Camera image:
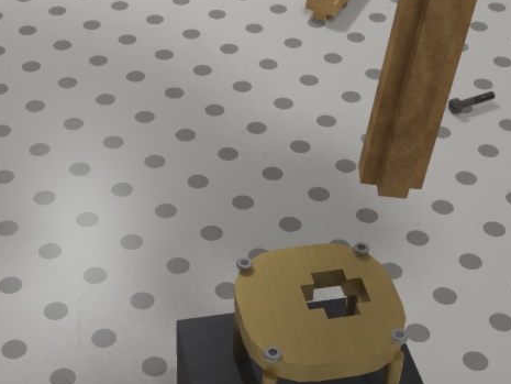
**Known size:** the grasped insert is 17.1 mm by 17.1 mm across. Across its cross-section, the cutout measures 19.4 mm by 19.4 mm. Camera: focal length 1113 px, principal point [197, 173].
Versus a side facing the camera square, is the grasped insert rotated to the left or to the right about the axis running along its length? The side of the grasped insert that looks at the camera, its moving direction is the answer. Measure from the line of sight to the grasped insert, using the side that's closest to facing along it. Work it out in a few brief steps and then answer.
Across its tip, its midline runs from [360, 175] to [417, 181]
Square to the camera, that would run from [361, 171] to [417, 186]
So it's rolled about 15° to the right
Answer: Right
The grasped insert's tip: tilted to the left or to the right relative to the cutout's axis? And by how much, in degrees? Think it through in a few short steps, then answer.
Tip at [389, 178]
50 mm back along its center line: [430, 25]
If it were straight, that would be at [412, 25]
The difference has a component of 17.4 px to the right
At about 4.07 px/mm, that's 17.4 / 4.07 = 4.3 mm
Its top leans asin(4.3 / 50) = 5° that way, so its tip points to the left
Answer: 5 degrees left
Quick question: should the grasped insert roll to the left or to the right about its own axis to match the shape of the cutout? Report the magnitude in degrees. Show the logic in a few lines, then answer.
Across its tip, its midline runs from [360, 175] to [417, 181]
Matched to the cutout, that would run from [361, 180] to [416, 177]
So it's rolled about 13° to the left
Answer: 13 degrees right
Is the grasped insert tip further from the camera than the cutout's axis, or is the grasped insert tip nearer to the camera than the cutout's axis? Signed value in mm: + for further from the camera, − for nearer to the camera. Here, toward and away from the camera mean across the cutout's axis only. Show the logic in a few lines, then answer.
Tip at [389, 178], cutout at [335, 293]
Gap along the axis ≈ 44.9 mm
Pushed straight in, it lands at [371, 291]
Its miss has a component of 7.2 px further from the camera
Scale that way ≈ 2.35 px/mm
Offset = 7.2 / 2.35 = 3.1 mm
Answer: 3.1
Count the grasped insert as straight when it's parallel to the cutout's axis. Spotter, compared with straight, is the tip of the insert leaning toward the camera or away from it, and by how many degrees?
Toward the camera, 2°
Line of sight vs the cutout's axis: 44 degrees
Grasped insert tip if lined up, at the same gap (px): [349, 180]
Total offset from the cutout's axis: 11.2 mm
